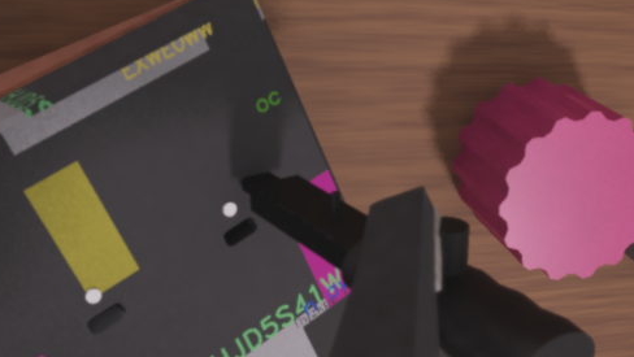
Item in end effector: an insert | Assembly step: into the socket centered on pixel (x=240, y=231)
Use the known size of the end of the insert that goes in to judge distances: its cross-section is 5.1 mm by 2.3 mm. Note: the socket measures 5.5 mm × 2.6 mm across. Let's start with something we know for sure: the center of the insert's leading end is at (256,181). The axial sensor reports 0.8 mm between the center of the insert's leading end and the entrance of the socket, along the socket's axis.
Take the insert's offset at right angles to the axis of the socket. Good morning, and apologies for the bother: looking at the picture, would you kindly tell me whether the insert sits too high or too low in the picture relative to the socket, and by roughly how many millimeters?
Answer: Too high, by 7.8 mm
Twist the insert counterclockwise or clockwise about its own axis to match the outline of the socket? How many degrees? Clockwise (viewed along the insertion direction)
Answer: Counterclockwise, 19.6°
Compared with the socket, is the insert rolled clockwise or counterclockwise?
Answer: Clockwise
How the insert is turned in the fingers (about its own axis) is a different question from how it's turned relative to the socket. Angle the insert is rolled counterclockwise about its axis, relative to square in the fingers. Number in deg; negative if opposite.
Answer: -23.8
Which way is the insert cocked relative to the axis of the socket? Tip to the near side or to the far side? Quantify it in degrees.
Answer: Near side, 5.6°
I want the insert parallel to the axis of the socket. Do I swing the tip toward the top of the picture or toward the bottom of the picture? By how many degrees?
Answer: Down, 6.5°
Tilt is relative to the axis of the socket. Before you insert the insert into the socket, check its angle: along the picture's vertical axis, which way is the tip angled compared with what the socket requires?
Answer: Up
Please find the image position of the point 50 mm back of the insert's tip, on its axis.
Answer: (476,319)
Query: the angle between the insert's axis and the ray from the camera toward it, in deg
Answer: 34.7°
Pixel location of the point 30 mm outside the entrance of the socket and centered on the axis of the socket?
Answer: (348,282)
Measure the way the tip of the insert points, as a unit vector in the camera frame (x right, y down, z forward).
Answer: [-0.62, -0.34, 0.71]
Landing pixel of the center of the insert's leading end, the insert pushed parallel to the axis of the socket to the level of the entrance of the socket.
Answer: (254,180)
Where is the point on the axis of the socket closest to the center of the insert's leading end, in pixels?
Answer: (243,233)
